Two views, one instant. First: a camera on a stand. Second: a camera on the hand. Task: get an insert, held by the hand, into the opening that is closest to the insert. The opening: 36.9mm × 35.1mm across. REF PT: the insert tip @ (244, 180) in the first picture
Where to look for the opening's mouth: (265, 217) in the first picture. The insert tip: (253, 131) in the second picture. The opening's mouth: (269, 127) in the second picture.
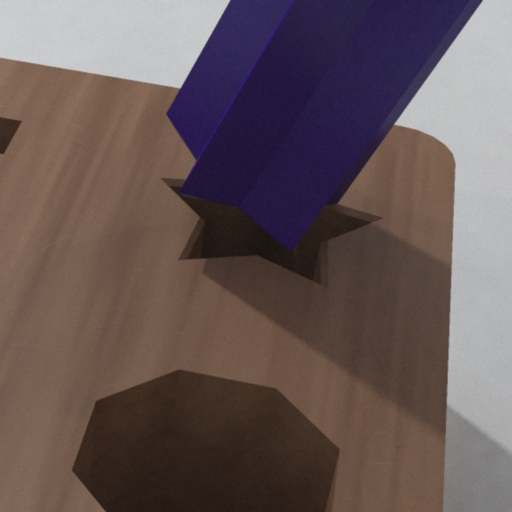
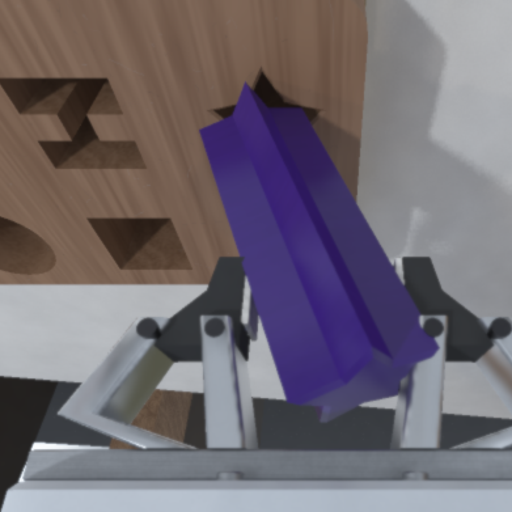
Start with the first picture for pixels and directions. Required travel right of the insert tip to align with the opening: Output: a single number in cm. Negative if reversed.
0.5
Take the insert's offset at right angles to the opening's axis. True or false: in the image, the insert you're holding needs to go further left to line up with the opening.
False
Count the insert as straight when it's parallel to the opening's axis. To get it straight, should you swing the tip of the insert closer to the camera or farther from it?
closer
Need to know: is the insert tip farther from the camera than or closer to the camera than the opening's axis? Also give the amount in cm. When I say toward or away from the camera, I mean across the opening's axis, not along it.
0.2 cm farther
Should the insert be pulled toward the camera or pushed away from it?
pulled
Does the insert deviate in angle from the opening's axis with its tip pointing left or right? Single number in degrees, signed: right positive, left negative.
-20.4
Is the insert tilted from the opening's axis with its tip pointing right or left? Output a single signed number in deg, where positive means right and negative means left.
-20.4
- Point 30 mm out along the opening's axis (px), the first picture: (292, 63)
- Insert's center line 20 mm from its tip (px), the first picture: (301, 93)
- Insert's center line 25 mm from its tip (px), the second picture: (273, 178)
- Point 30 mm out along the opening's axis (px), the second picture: (261, 185)
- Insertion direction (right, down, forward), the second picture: [0.00, -0.82, 0.57]
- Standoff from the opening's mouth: 0.5 cm
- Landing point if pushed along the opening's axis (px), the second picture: (254, 122)
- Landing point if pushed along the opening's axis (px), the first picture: (240, 206)
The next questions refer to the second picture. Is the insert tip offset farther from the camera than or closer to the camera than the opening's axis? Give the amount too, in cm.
0.1 cm closer
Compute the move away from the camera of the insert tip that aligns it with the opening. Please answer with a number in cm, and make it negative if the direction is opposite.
0.1
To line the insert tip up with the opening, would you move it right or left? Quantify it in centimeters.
0.5 cm right
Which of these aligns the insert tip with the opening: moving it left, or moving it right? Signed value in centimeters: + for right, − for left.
0.5
